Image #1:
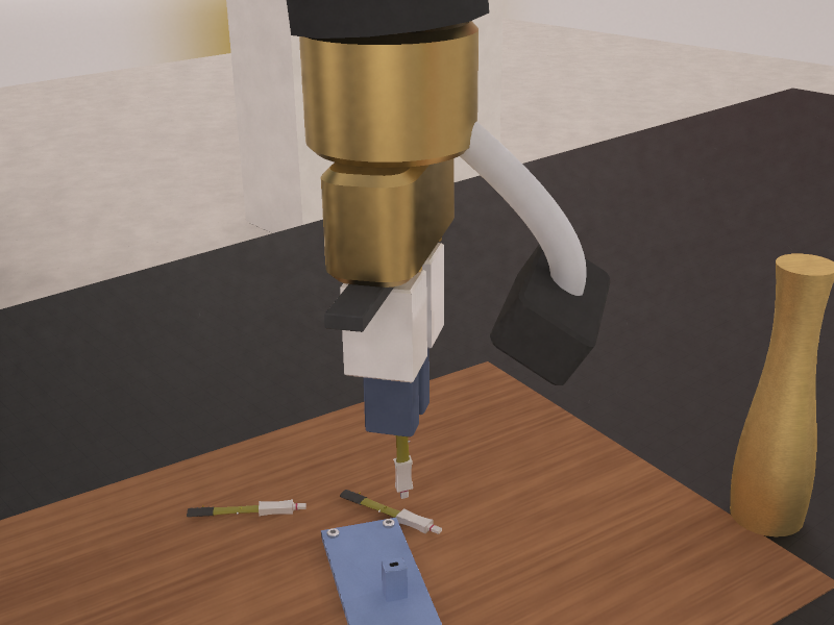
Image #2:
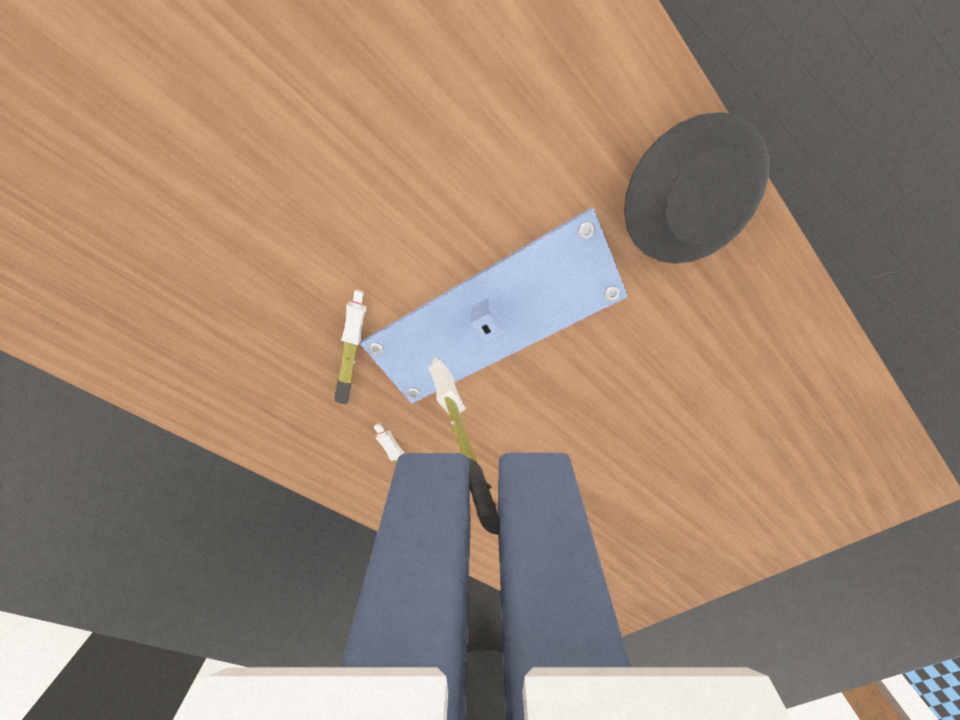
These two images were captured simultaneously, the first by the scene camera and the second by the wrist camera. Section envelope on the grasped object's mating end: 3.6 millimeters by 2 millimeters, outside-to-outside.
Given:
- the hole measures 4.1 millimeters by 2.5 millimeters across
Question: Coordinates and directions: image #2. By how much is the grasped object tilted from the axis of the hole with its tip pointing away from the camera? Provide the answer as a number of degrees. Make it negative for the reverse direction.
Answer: 5.2
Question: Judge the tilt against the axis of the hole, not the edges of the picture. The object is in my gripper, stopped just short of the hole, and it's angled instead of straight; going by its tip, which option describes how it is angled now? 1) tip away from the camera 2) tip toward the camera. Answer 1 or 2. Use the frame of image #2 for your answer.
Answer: 1
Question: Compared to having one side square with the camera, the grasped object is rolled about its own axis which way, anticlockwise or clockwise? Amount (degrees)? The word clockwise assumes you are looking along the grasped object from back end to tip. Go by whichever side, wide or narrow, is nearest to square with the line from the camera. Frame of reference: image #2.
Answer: Hard to tell from this view: probably between 8.0° anticlockwise and 37.0° anticlockwise. I'd look again from closer, or from another side.
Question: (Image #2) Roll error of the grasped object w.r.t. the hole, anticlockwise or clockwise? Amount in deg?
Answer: Can't tell exactly from this view: probably between 20.0° clockwise and 9.0° anticlockwise. I'd look again from closer, or from another side.
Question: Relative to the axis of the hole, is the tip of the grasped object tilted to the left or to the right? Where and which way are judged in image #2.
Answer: Left
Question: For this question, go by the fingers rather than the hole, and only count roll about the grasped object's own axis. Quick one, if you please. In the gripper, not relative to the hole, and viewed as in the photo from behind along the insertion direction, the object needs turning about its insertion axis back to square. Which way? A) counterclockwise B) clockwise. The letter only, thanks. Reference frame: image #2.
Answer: B
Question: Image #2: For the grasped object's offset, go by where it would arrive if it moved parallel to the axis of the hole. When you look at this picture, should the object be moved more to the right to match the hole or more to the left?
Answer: right
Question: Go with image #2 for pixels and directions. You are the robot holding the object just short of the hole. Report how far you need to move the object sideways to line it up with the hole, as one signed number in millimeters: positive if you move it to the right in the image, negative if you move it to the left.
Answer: +16.4 mm
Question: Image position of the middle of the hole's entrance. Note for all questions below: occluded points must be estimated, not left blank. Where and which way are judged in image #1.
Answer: (394, 564)
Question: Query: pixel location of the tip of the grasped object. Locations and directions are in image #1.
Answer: (404, 496)
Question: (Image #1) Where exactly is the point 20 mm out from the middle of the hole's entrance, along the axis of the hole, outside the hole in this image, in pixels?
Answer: (393, 529)
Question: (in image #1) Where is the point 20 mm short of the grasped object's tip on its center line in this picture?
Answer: (403, 468)
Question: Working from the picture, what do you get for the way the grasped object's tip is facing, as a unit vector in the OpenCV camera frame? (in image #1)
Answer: [0.02, 0.77, 0.64]
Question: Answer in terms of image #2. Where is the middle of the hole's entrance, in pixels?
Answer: (486, 329)
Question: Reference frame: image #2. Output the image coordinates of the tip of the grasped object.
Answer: (437, 362)
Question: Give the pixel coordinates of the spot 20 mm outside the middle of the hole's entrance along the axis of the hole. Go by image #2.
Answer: (486, 354)
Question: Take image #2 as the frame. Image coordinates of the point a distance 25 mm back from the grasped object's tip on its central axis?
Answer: (451, 403)
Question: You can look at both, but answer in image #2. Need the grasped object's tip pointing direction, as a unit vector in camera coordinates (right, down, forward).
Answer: [-0.25, -0.44, 0.86]
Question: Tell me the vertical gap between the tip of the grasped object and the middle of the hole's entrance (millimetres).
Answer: 26.9
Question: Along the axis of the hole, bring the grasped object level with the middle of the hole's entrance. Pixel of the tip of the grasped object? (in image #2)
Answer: (444, 327)
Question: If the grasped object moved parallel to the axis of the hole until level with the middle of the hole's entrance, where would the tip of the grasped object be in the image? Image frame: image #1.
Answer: (405, 543)
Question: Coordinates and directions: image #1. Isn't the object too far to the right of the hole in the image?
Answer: Yes
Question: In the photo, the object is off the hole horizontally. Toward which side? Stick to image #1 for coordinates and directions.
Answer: The right side
